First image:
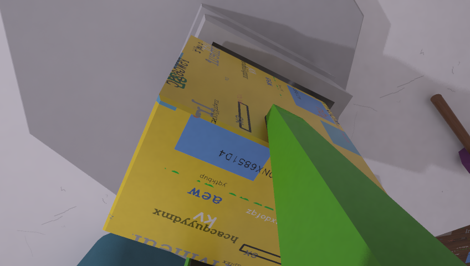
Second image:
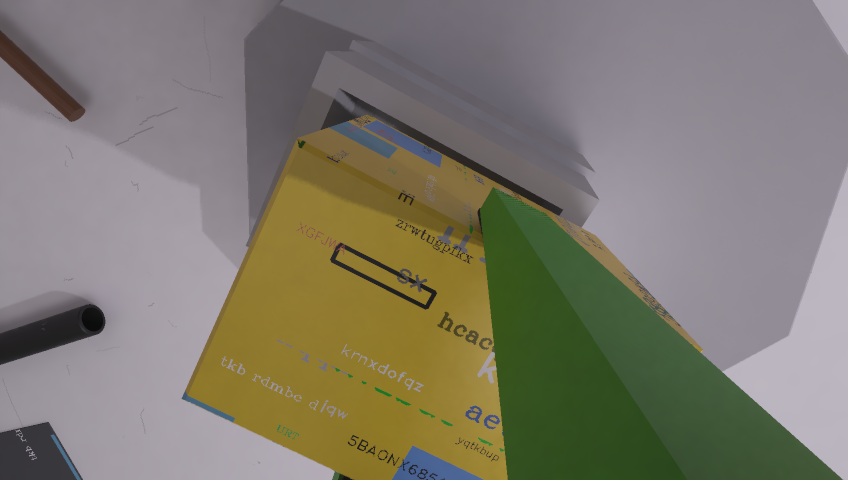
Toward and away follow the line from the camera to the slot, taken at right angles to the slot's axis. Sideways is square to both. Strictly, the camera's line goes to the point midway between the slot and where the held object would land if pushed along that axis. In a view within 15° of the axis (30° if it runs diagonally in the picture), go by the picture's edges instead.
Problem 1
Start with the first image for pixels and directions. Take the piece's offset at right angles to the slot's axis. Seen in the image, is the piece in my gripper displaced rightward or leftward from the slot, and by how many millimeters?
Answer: Leftward, 5.8 mm
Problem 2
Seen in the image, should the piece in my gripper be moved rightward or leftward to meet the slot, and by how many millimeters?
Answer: Rightward, 5.8 mm
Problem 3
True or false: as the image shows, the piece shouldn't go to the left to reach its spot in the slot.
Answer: True
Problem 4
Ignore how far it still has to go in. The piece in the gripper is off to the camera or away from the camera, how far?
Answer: To the camera, 6.3 mm.
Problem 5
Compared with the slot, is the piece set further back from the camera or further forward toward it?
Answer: Further forward
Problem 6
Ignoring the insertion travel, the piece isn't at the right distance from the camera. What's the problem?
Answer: It's too close to the camera.
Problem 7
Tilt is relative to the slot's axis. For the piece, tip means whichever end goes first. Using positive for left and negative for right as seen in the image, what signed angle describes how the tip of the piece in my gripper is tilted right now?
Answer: -6°
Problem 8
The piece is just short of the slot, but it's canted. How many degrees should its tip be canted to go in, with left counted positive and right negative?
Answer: +6°
